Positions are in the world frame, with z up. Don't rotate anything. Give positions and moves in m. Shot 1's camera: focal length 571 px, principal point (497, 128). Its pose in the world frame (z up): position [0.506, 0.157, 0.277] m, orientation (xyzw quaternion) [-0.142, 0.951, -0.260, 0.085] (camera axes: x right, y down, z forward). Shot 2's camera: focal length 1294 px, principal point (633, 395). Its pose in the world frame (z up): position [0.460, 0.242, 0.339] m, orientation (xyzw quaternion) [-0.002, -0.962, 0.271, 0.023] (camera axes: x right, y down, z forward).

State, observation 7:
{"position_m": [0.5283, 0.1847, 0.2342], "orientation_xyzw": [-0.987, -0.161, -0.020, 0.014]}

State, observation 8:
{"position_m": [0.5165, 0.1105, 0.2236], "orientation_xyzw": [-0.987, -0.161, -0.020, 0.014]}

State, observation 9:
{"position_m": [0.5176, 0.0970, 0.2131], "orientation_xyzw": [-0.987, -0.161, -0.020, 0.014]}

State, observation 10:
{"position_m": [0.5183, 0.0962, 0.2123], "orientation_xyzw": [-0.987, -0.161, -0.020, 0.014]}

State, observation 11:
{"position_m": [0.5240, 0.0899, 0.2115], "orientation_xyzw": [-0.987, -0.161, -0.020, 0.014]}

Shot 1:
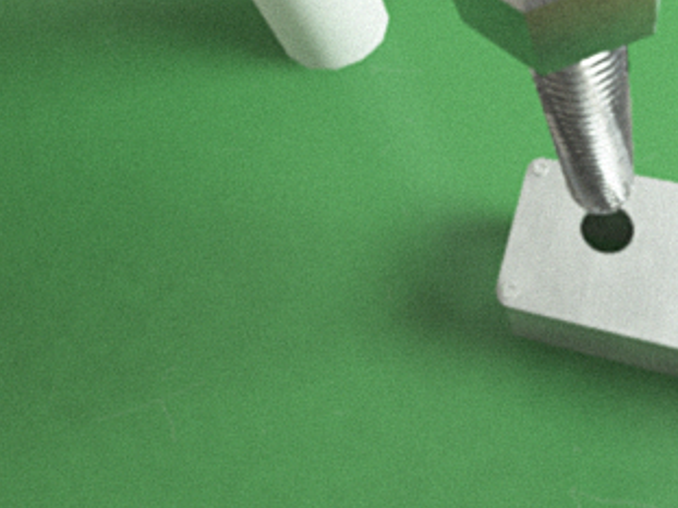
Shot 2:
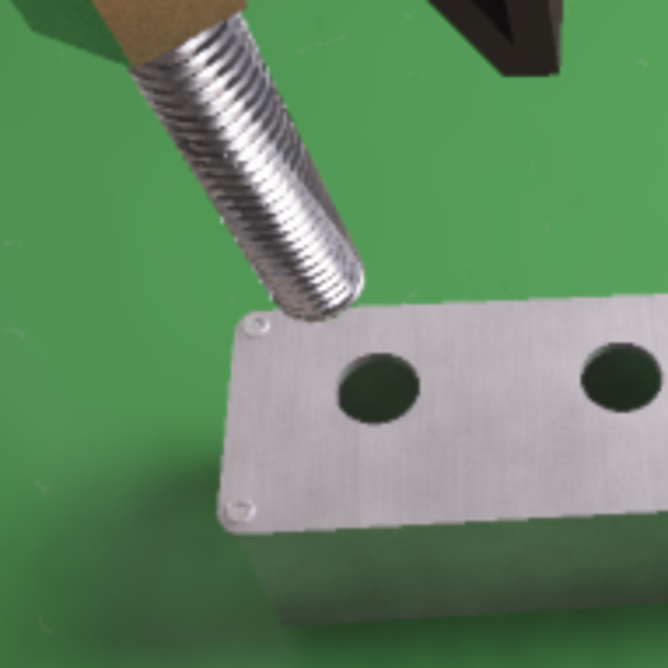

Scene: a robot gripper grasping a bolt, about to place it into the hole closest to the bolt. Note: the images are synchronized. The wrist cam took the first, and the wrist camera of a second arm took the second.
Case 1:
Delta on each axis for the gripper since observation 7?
[-0.0043, -0.0948, -0.0227]
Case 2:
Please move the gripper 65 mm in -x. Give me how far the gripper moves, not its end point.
[-0.0650, 0.0000, 0.0000]
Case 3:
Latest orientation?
[-0.987, -0.161, -0.020, 0.014]
